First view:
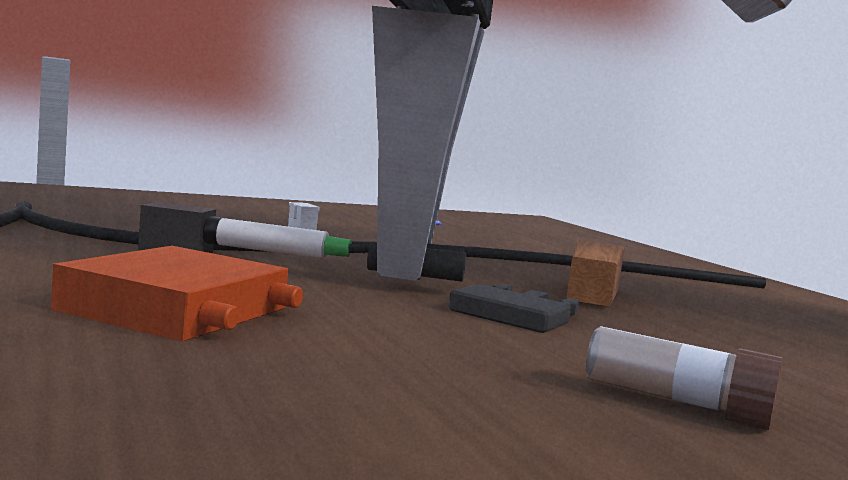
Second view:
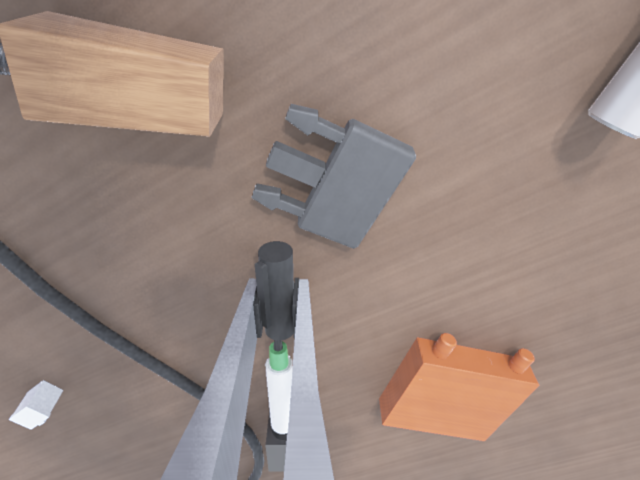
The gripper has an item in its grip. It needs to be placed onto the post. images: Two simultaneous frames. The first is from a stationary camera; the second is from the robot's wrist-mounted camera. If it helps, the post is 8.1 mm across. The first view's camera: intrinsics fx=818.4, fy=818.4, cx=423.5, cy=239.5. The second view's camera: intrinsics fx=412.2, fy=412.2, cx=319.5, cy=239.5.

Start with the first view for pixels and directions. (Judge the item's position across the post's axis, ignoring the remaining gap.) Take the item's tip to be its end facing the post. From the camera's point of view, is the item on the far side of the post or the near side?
The near side
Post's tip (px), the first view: (365,250)
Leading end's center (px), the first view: (369,255)
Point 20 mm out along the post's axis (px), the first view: (411,256)
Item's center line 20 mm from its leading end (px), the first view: (416,261)
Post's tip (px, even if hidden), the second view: (277,336)
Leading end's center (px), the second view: (280,329)
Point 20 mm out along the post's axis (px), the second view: (275,301)
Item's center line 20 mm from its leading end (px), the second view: (278,293)
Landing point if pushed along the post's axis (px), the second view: (280,333)
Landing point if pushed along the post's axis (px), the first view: (364,254)
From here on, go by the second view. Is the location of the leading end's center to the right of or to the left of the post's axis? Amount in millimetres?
1 mm right
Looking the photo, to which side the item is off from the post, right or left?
Right
